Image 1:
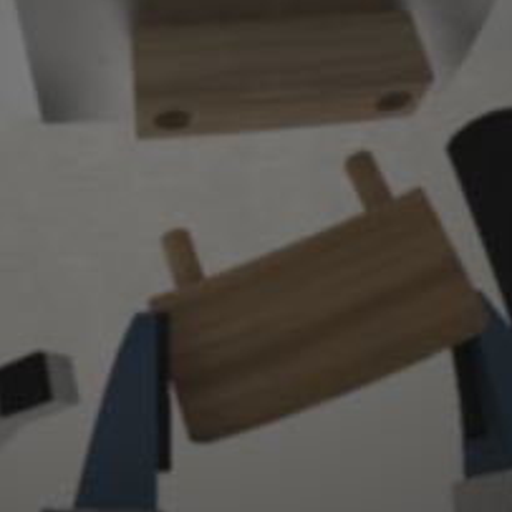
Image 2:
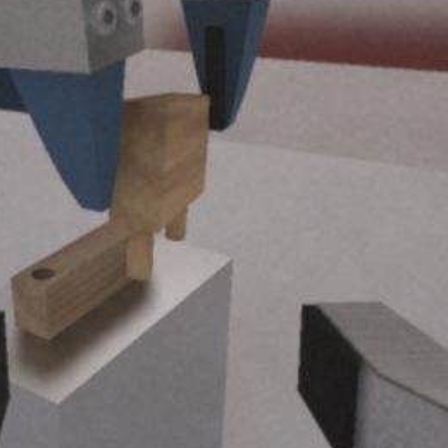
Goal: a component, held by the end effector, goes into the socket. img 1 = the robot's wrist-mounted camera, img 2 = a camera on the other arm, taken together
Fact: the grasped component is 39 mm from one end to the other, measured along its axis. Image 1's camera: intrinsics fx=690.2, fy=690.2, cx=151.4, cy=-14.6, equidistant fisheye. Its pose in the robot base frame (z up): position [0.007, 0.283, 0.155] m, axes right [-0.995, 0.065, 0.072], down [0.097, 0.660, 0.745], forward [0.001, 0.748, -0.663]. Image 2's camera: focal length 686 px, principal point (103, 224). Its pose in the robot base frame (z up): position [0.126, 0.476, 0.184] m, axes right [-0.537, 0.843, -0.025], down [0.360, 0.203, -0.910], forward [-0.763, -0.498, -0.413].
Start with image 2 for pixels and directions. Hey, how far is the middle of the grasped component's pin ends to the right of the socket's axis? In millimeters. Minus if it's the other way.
18.7
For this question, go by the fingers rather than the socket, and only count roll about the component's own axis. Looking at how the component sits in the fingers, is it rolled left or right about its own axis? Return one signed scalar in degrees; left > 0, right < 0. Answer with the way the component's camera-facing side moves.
-18
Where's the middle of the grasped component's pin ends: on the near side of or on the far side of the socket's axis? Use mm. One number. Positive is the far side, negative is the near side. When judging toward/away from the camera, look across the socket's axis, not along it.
-14.4
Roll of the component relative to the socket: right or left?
right
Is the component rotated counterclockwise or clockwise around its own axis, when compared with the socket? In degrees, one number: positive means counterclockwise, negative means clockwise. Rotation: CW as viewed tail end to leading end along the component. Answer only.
18
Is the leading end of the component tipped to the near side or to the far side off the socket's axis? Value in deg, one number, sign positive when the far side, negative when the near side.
-11
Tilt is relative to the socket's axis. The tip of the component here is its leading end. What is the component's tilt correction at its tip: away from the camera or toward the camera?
The tip needs 11° away from the camera.
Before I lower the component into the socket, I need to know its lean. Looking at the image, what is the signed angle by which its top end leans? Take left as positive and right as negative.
-4°
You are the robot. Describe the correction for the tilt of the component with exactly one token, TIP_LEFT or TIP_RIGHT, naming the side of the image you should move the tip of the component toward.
TIP_RIGHT
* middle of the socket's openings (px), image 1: (287, 112)
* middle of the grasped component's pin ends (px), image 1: (265, 196)
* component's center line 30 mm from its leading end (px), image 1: (324, 342)
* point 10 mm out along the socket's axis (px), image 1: (298, 167)
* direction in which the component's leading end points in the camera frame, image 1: [-0.26, -0.69, 0.68]
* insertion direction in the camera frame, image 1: [-0.07, -0.75, 0.66]
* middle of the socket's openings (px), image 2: (87, 246)
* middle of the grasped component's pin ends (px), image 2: (158, 255)
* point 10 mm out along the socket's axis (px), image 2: (86, 213)
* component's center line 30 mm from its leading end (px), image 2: (167, 136)
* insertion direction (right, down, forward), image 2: [0.02, 0.91, 0.41]
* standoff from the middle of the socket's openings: 4.2 mm
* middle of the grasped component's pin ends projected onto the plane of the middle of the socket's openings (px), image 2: (158, 270)
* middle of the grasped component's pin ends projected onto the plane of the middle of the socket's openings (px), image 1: (262, 177)
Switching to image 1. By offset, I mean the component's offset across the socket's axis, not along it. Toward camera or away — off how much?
22.7 mm away from the camera.
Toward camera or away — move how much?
22.7 mm toward the camera.
